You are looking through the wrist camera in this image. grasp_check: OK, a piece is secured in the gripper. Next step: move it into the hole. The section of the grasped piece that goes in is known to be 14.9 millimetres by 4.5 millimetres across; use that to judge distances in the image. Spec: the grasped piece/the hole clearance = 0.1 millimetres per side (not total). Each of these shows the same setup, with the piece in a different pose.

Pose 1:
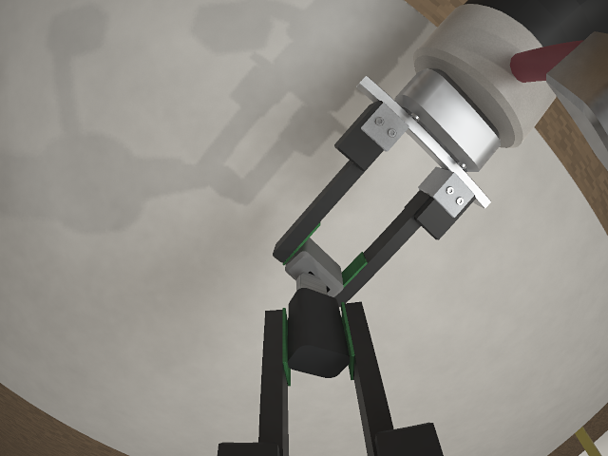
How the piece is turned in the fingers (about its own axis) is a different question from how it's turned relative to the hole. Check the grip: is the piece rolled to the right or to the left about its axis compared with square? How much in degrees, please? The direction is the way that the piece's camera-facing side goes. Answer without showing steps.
Right, 32°
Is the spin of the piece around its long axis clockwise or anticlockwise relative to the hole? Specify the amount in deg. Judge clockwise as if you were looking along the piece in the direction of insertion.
Anticlockwise, 18°
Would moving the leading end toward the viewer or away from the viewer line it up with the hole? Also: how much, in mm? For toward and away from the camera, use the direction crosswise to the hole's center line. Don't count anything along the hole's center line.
Away, 4 mm
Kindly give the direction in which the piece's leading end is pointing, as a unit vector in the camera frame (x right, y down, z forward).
[-0.04, -0.49, 0.87]

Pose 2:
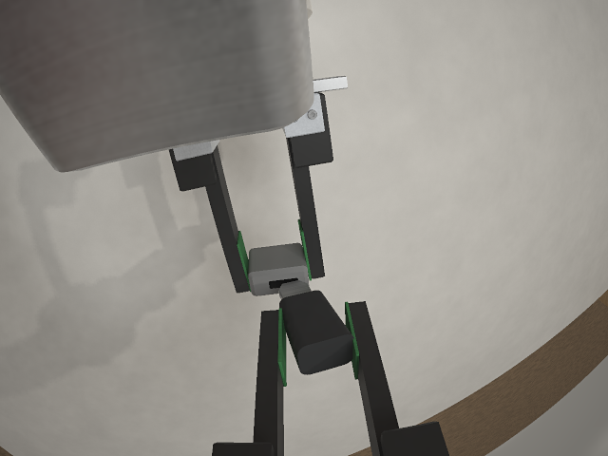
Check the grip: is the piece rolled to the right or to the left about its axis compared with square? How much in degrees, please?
0°
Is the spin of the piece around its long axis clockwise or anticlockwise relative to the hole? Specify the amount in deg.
0°
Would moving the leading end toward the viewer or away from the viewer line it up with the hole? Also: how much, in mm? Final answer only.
Toward, 1 mm
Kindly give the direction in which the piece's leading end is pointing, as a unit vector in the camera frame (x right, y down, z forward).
[-0.28, -0.35, 0.89]

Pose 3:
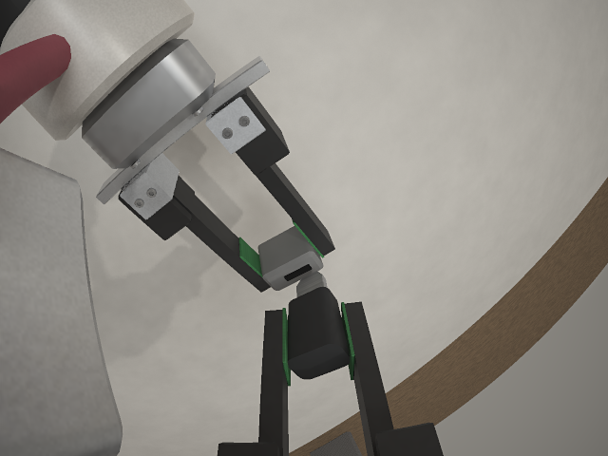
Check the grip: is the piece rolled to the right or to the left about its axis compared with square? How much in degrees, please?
Left, 25°
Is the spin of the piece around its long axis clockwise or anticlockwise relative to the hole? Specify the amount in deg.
Anticlockwise, 2°
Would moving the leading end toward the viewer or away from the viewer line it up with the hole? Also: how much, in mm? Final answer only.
Away, 1 mm
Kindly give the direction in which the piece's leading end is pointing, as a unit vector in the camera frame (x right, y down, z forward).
[-0.04, -0.49, 0.87]

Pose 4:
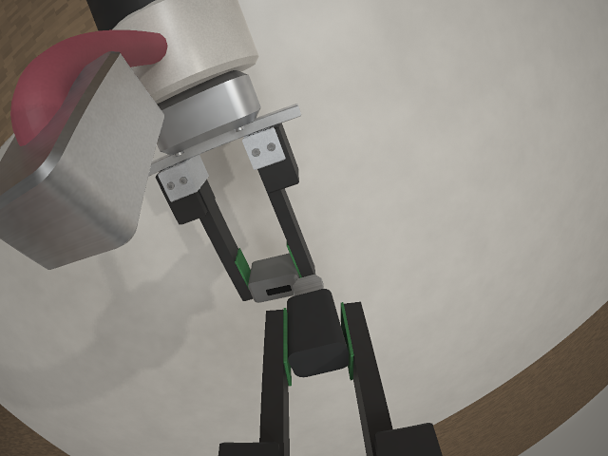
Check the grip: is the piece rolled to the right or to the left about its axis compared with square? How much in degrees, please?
Left, 10°
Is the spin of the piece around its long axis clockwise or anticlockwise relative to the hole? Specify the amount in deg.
0°
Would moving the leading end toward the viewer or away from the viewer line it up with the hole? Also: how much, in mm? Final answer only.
Away, 22 mm
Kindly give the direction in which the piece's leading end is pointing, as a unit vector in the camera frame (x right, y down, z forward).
[-0.08, -0.45, 0.89]
